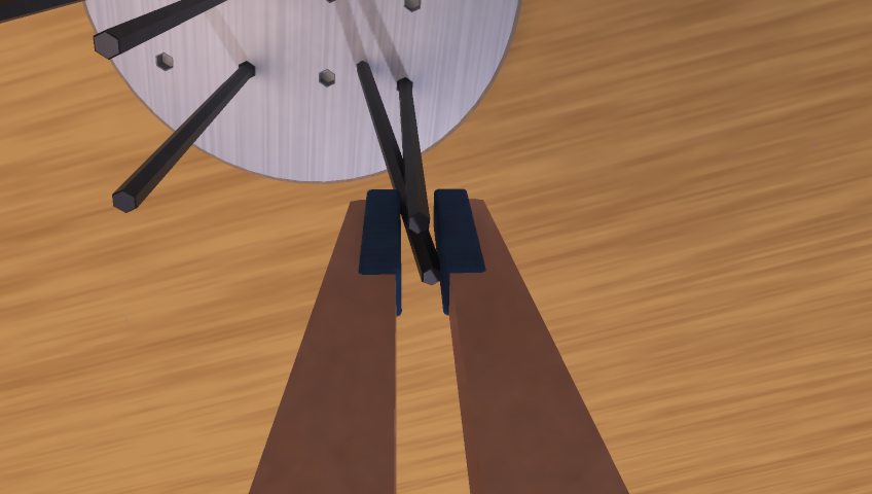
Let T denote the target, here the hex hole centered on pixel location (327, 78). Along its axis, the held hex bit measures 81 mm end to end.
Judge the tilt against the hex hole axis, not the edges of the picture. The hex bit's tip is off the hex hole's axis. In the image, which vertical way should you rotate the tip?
Down
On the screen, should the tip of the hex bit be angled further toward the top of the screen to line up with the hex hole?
No
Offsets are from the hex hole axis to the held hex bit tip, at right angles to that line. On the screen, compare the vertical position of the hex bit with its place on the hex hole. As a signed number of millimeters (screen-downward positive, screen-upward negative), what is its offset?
-2.7 mm
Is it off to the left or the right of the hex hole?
right
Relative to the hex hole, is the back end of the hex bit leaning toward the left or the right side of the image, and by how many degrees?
Toward the right side, 8 degrees
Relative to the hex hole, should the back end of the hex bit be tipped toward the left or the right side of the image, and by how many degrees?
Toward the left side, 8 degrees
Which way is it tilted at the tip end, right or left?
left
